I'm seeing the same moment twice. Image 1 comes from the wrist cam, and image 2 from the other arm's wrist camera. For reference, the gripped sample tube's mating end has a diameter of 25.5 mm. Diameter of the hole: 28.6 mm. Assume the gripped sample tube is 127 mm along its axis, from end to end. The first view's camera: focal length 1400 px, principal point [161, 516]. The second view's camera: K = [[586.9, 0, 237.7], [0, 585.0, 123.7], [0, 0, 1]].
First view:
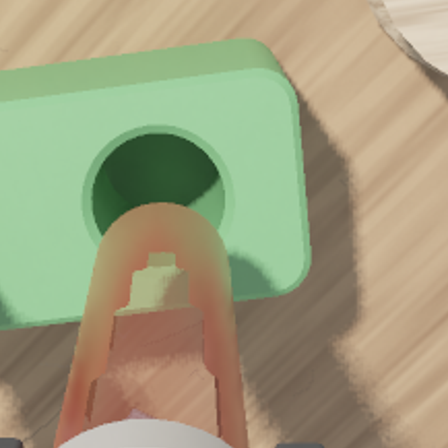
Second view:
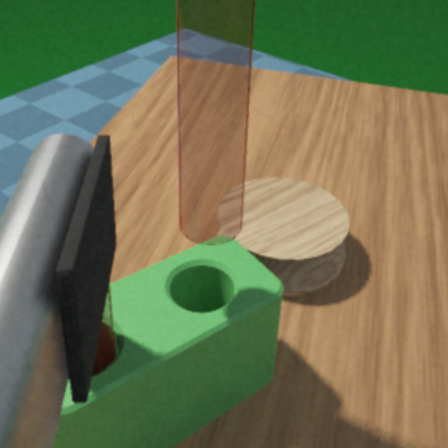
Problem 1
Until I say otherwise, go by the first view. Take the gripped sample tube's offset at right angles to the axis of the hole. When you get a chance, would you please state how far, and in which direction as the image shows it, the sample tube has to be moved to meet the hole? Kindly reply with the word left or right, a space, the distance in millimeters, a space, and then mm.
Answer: left 1.0 mm

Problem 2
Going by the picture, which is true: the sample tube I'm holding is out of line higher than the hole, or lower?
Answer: lower
